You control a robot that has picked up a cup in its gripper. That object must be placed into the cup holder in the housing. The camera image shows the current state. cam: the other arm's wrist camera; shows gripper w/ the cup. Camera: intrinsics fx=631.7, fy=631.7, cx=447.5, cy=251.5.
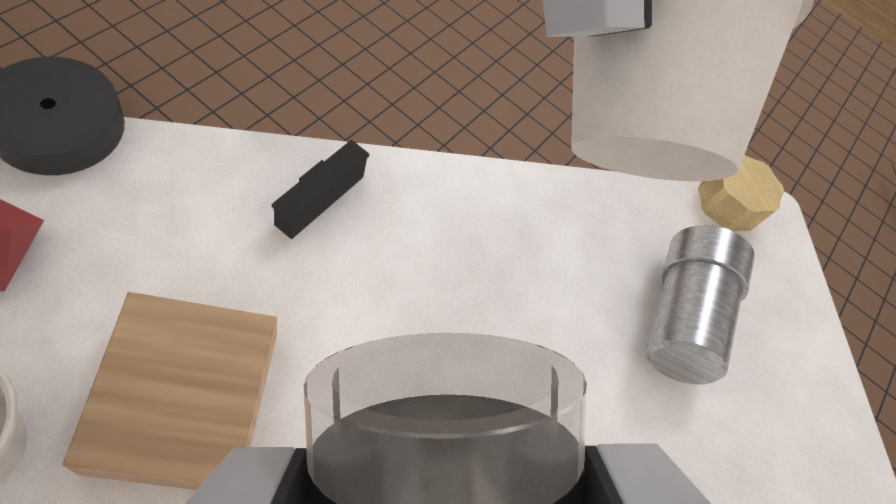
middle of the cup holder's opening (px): [445, 372]
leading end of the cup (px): [651, 160]
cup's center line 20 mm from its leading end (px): [674, 41]
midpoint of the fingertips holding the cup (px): [627, 32]
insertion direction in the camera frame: [0.01, 0.99, 0.17]
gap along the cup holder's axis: 32.1 mm
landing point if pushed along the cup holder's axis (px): [642, 351]
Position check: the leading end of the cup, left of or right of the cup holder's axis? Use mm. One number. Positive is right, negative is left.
31.5
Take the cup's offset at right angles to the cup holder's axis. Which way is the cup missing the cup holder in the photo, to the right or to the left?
It's missing it to the right.
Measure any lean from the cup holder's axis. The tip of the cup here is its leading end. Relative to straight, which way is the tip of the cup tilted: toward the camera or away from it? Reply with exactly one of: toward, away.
toward
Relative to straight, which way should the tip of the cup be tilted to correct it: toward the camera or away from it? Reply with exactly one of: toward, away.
away
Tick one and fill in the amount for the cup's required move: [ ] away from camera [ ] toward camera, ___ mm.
Toward camera, 14.7 mm
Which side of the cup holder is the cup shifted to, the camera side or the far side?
The far side, 14.7 mm.
